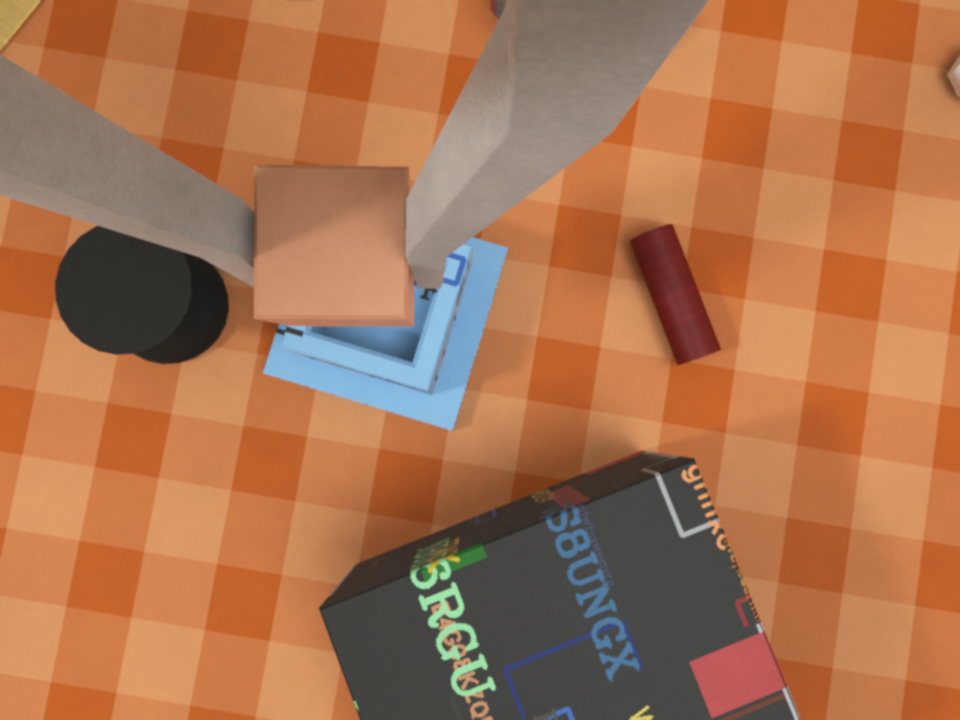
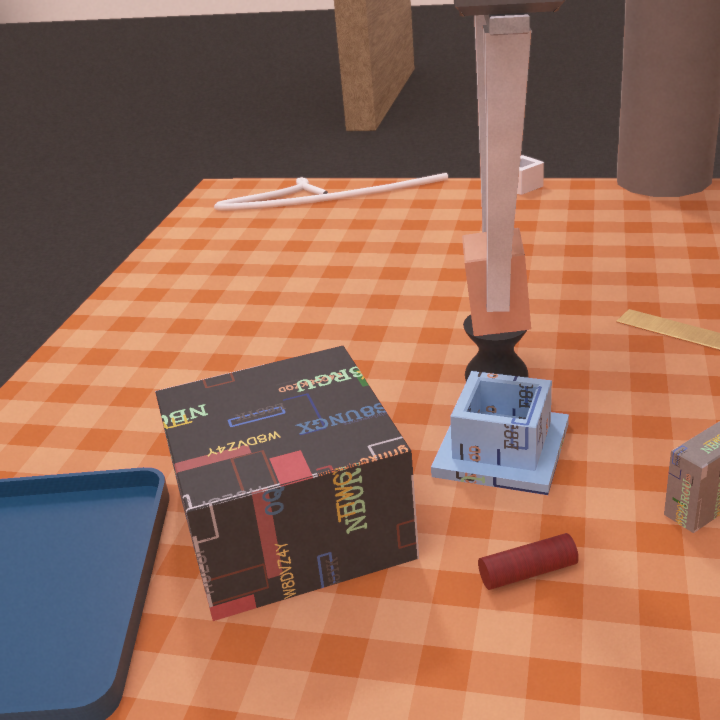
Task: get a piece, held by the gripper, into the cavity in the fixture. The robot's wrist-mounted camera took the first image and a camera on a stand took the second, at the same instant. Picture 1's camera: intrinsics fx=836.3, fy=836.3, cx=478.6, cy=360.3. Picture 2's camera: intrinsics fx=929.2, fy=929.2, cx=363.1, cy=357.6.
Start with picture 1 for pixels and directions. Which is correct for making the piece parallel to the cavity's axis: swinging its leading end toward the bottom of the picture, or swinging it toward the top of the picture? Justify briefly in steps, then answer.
Leading end at (353, 266)
30 mm back along its center line: (336, 247)
If it were straight, that would be at (328, 232)
The difference has a component of 15.1 px toward the bottom of the picture
At about 5.88 px/mm, that's 15.1 / 5.88 = 2.6 mm
Its back end leans asin(2.6 / 30) = 5° that way, so its leading end points toward the top of the picture
Final answer: Down
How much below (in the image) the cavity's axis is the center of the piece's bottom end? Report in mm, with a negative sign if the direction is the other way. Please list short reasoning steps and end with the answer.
Leading end at (353, 266), cavity at (376, 295)
Gap along the axis ≈ 41.9 mm
Pushed straight in, it lands at (376, 297)
Its miss has a component of 1.8 px toward the bottom of the picture
Scale that way ≈ 3.91 px/mm
Offset = 1.8 / 3.91 = 0.5 mm
Final answer: 0.5
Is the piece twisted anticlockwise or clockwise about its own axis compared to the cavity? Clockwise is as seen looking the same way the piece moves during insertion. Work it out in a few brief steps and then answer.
Across its leading end, its midline runs from (295, 265) to (410, 266)
Matched to the cavity, that would run from (298, 249) to (408, 283)
So it's rolled about 17° anticlockwise
Final answer: Anticlockwise
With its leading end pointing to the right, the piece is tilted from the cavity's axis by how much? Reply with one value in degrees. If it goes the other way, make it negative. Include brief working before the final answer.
Leading end at (353, 266)
30 mm back along its center line: (336, 247)
If it were straight, that would be at (328, 232)
The difference has a component of 7.6 px to the right
At about 5.98 px/mm, that's 7.6 / 5.98 = 1.3 mm
Its back end leans asin(1.3 / 30) = 2° that way, so its leading end points to the left
Final answer: -2
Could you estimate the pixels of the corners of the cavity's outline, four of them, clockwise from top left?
(341, 229), (443, 260), (412, 362), (309, 331)
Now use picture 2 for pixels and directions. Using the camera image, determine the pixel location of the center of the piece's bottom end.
(500, 318)
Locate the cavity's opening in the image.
(502, 397)
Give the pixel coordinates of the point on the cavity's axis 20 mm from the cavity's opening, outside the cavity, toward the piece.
(501, 361)
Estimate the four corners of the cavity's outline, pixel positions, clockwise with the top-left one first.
(480, 378), (536, 385), (525, 418), (466, 410)
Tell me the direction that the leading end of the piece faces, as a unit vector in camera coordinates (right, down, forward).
[0.17, 0.82, 0.55]
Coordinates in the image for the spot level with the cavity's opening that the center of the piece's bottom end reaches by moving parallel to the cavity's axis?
(501, 397)
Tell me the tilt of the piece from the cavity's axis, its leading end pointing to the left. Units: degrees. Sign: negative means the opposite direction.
-5
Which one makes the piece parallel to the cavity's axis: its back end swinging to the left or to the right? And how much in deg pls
Right, 5°
